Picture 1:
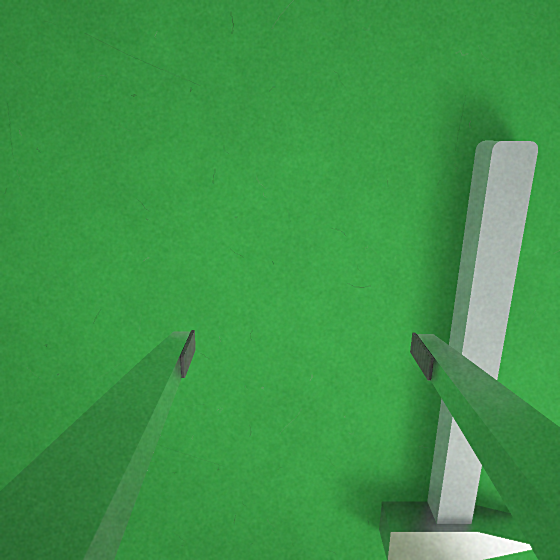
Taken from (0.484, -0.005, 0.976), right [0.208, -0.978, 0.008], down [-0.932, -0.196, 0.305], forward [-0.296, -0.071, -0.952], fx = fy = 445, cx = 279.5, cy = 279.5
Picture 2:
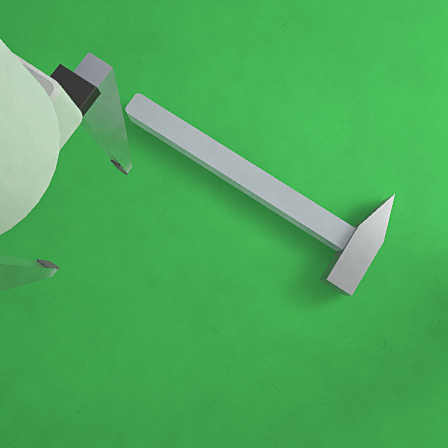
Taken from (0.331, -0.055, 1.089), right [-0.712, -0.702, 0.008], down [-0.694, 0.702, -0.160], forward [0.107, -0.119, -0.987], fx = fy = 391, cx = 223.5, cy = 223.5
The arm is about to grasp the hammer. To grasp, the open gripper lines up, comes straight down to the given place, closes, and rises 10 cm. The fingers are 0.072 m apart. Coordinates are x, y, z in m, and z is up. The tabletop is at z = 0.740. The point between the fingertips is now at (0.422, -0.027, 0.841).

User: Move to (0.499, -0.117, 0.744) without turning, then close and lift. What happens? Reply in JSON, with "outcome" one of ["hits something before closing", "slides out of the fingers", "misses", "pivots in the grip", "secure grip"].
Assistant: {"outcome": "pivots in the grip"}

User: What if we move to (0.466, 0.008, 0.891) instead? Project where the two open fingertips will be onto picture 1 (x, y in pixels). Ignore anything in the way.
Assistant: (2, 215) and (380, 220)

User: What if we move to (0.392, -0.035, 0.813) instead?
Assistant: (215, 380) and (388, 381)
